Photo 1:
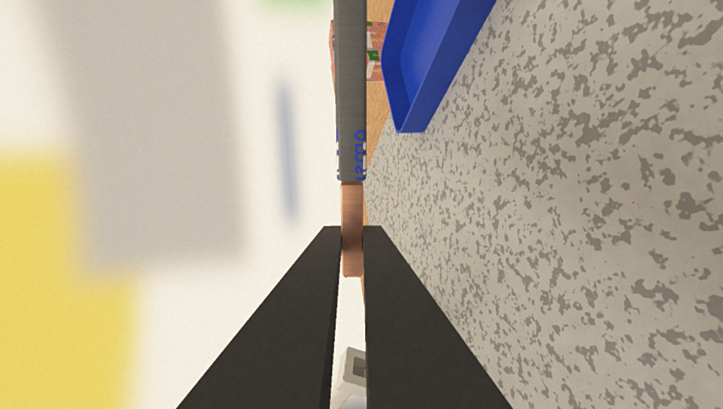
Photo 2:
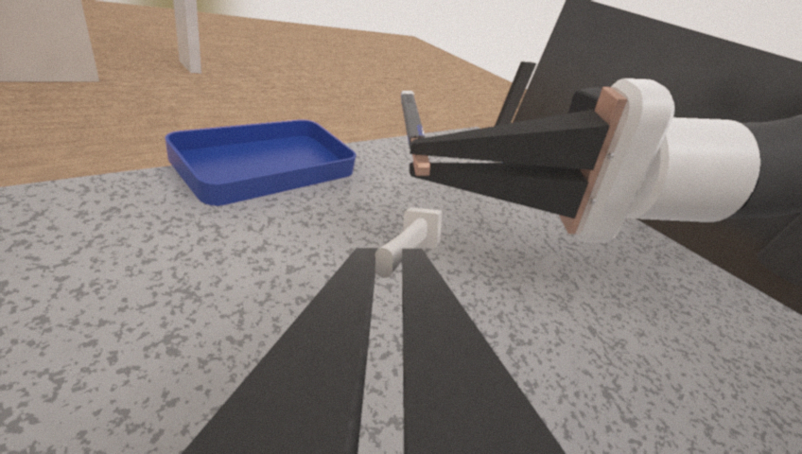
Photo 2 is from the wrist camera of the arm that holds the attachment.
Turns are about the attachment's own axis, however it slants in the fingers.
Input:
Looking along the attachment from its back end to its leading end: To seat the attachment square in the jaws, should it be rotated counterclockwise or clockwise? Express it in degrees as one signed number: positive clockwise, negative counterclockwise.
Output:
-2
